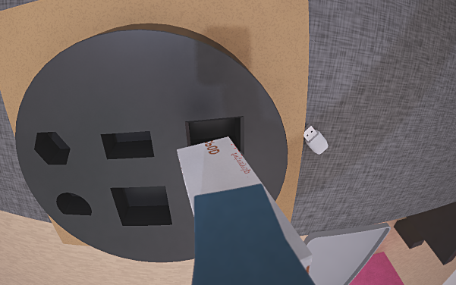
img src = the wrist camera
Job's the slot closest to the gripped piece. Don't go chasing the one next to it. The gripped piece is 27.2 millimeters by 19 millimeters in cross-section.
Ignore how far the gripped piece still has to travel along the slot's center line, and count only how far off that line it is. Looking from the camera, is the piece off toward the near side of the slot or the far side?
Near side
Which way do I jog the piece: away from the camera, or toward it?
away
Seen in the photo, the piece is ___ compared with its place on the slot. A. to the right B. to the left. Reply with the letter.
B
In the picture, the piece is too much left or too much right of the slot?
Too much left
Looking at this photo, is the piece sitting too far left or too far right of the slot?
It's sitting too far left.
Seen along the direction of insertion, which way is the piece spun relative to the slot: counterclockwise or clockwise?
It's spun counterclockwise.
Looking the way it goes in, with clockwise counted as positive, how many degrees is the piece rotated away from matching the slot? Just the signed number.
-5
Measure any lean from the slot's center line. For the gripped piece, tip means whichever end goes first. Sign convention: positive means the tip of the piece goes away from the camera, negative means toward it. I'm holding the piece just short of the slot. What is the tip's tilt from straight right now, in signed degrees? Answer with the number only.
3
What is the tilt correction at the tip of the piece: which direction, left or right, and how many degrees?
Right, 9°
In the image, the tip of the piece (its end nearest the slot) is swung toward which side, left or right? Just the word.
left
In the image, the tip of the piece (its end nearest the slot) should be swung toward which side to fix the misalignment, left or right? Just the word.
right
